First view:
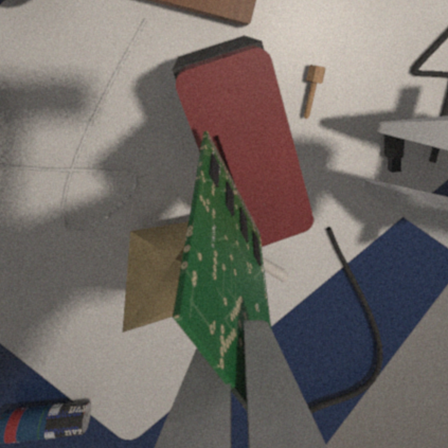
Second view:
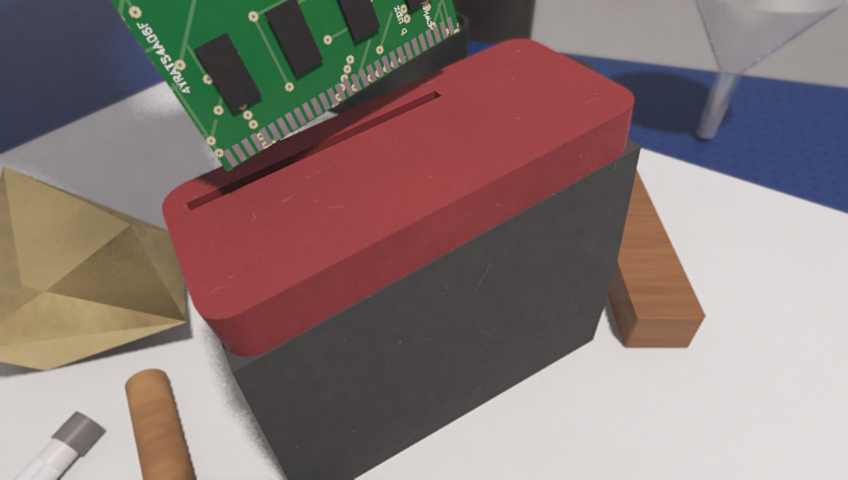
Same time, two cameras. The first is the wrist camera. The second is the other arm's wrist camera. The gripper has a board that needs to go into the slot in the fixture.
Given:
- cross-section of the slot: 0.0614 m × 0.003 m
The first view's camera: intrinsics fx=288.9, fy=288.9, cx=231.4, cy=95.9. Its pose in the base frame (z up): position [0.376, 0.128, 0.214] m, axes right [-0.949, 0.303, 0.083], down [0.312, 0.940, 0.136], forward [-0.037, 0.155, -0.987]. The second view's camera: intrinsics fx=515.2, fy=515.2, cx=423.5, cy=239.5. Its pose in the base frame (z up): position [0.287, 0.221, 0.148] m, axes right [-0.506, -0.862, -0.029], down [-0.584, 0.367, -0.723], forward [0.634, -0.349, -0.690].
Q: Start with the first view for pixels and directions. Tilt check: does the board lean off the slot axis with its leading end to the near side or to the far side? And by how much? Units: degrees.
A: 6.1 degrees to the near side
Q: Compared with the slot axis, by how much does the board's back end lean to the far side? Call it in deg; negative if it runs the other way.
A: 6.1
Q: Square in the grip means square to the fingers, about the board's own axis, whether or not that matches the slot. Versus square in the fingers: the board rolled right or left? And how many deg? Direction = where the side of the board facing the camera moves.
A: 21.6 degrees left
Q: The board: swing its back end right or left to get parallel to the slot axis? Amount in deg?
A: 7.8 degrees right
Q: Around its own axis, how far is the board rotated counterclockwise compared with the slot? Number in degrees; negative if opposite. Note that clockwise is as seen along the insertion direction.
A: 6.3
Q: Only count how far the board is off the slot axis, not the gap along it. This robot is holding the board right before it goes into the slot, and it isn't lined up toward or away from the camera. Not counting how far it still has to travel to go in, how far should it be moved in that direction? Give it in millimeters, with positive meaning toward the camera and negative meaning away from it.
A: -9 mm
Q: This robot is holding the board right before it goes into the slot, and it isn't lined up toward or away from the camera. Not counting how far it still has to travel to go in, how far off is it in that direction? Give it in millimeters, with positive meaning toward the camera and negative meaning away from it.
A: +9 mm
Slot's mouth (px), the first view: x=234, y=192
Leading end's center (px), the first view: x=234, y=186
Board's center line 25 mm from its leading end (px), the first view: x=235, y=233
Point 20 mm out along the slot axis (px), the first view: x=240, y=220
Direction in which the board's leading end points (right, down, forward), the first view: [-0.01, -0.38, 0.92]
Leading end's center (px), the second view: x=350, y=95
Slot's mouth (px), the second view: x=321, y=146
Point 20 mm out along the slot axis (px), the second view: x=292, y=63
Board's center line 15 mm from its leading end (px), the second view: x=321, y=26
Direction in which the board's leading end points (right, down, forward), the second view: [0.29, 0.70, 0.65]
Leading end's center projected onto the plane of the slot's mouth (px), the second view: x=360, y=132
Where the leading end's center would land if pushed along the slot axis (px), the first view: x=231, y=175
